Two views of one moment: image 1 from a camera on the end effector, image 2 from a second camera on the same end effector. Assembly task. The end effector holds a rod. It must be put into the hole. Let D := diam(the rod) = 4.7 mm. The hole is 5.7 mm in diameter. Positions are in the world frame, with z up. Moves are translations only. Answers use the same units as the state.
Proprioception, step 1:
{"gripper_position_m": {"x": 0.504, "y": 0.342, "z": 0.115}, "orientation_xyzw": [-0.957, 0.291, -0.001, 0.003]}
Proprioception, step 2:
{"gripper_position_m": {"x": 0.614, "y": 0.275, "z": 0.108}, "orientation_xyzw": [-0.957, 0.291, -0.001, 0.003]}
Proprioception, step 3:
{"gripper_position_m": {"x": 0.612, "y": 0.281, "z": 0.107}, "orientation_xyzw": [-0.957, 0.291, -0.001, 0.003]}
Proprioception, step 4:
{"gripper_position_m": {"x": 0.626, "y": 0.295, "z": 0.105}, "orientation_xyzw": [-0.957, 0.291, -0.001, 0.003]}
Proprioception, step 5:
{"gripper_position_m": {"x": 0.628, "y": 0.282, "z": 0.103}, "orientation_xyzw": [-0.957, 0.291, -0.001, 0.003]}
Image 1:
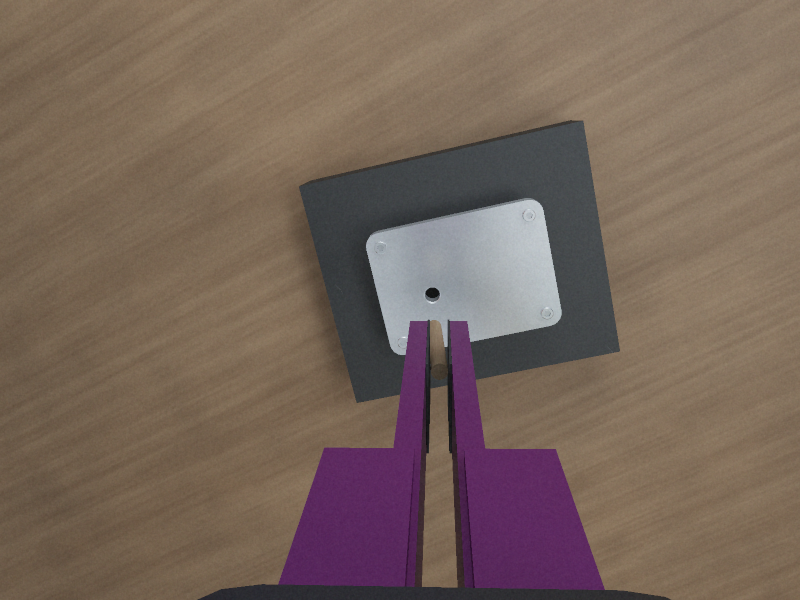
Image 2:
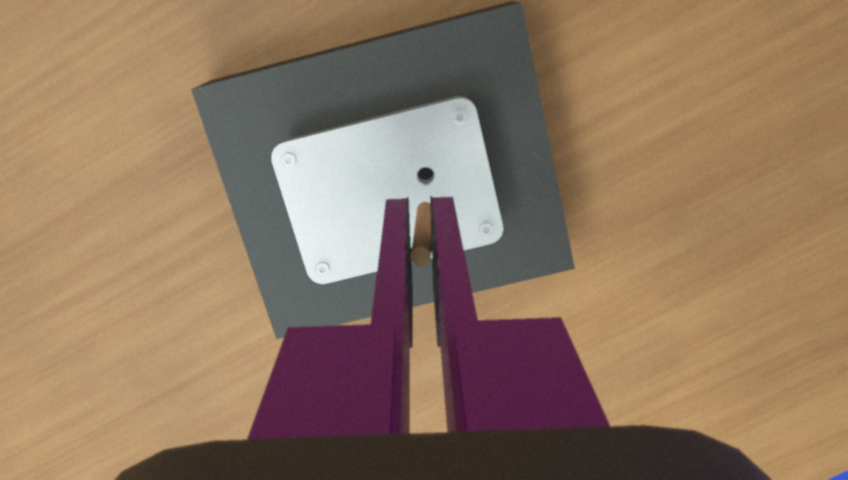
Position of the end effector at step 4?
{"x": 0.626, "y": 0.295, "z": 0.105}
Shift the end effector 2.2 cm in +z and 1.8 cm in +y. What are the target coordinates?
{"x": 0.628, "y": 0.300, "z": 0.125}
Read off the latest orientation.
[-0.957, 0.291, -0.001, 0.003]
